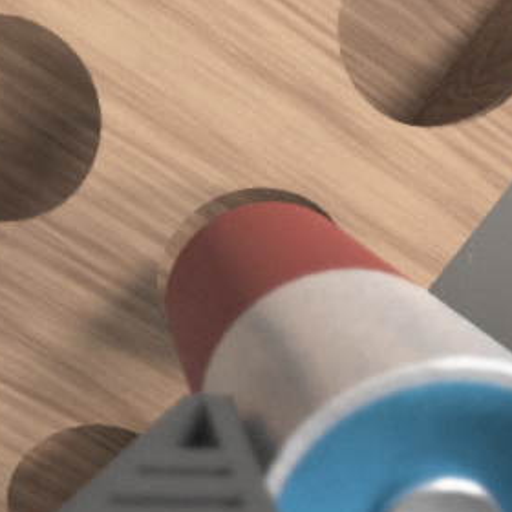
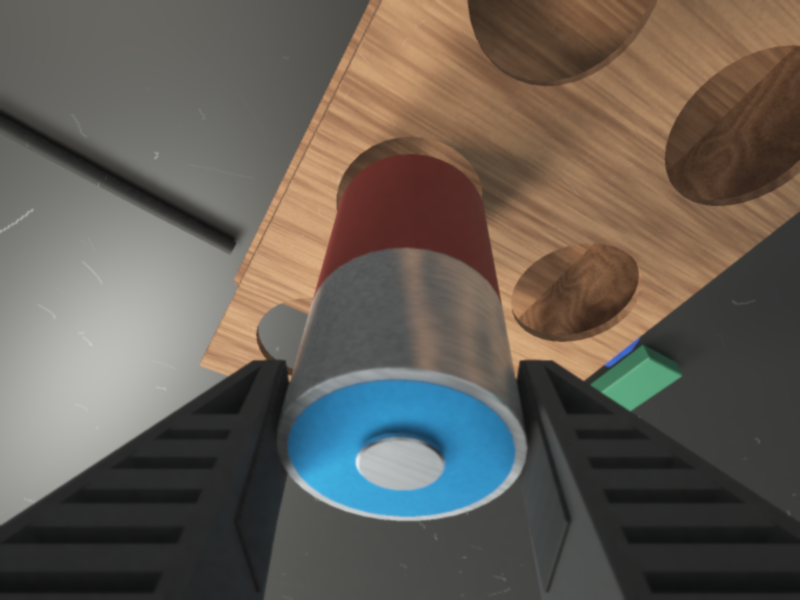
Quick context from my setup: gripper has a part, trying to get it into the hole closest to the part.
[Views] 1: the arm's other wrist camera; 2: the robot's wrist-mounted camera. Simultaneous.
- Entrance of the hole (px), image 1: (254, 284)
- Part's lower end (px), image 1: (262, 297)
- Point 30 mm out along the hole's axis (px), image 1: (300, 347)
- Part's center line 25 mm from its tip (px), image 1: (309, 361)
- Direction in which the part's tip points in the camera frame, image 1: [-0.03, -0.31, 0.95]
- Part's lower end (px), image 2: (411, 224)
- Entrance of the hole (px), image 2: (410, 208)
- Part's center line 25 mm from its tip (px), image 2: (408, 292)
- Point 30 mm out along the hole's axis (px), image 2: (411, 289)
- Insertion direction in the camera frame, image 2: [0.00, -0.66, 0.75]
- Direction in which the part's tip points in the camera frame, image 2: [0.03, -0.63, 0.78]
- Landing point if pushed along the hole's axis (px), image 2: (410, 207)
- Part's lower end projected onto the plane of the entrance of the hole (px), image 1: (253, 285)
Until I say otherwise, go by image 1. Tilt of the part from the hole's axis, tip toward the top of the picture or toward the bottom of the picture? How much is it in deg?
2° up
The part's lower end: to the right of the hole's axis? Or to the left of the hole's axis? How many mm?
0 mm
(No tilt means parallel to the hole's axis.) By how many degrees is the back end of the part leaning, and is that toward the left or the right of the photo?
2°, toward the right.
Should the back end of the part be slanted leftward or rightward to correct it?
It should be slanted leftward.
